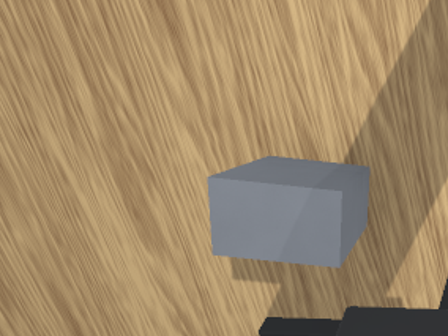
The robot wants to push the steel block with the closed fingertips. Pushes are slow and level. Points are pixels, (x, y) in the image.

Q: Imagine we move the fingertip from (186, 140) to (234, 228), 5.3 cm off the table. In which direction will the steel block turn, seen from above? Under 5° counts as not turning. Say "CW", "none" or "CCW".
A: CCW
